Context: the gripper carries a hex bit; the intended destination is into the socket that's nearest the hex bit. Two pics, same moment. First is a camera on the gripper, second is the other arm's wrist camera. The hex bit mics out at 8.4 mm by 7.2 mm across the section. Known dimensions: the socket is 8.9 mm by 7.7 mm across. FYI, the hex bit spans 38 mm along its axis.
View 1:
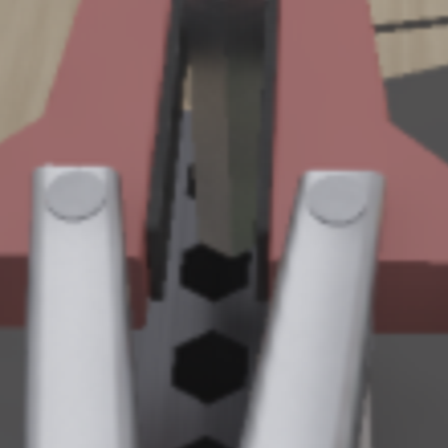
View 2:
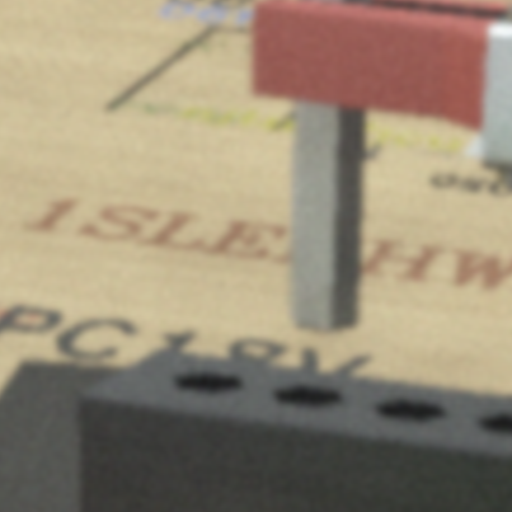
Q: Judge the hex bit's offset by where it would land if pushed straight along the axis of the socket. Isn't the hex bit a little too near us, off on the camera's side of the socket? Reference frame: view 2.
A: No
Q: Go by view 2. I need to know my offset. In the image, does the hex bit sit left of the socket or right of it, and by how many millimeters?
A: Right of it, 1 mm
